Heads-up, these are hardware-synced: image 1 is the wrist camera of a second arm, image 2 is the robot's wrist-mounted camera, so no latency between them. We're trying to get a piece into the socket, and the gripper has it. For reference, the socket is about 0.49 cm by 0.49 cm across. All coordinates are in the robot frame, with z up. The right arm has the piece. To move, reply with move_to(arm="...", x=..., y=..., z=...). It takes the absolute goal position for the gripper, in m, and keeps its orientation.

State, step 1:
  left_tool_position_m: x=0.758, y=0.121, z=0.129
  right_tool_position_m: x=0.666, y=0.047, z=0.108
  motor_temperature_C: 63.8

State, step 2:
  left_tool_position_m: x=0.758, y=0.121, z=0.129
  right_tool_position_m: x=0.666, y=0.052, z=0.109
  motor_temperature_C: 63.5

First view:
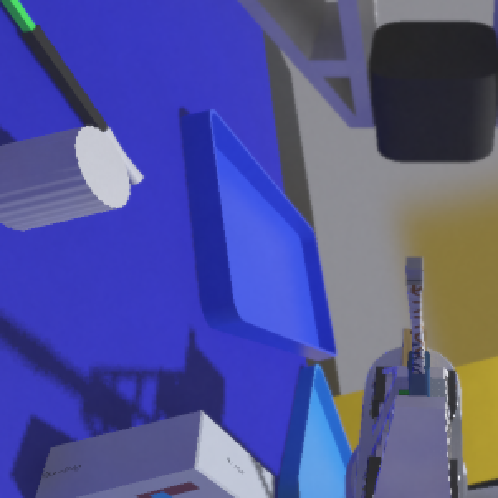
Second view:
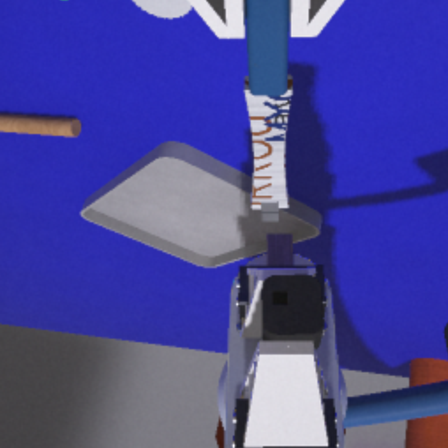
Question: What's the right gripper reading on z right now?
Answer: 0.109
